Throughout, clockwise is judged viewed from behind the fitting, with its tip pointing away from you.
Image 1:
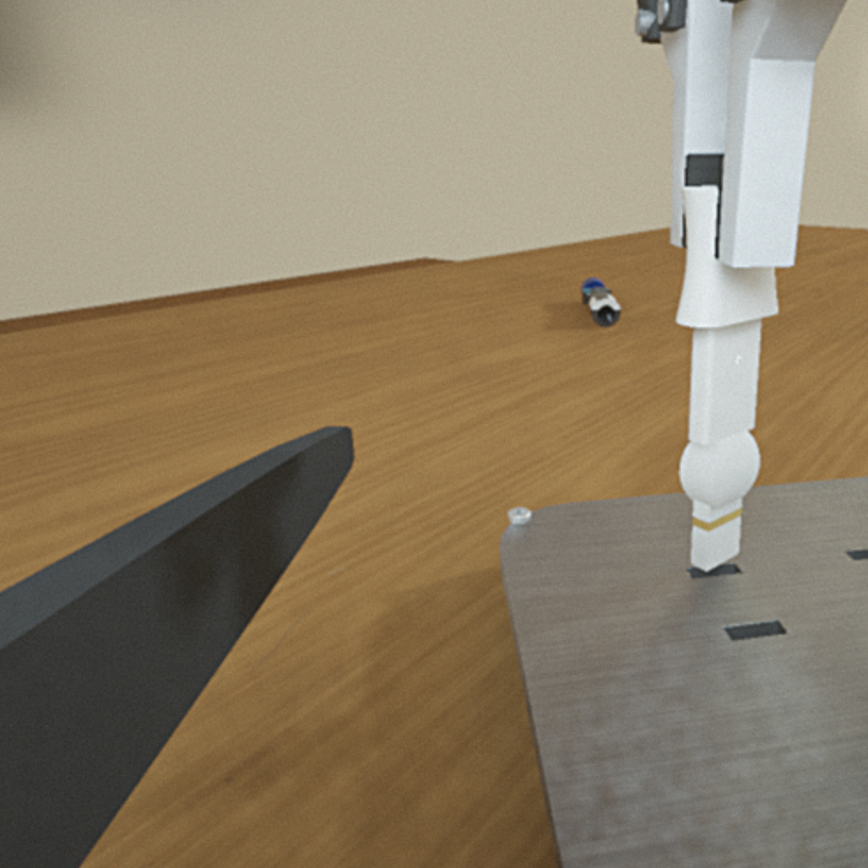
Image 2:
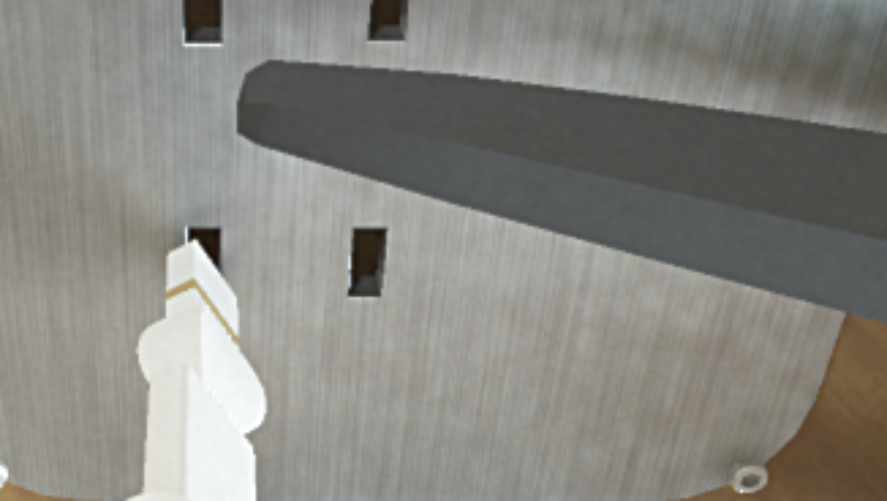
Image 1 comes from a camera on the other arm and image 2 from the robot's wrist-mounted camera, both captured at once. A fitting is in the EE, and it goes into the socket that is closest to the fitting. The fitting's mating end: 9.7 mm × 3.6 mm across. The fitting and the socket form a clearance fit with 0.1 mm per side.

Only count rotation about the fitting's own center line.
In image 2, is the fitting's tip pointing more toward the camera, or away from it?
away
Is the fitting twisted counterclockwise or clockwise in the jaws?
counterclockwise
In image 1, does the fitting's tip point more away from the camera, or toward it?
away
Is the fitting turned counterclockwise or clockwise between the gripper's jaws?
counterclockwise
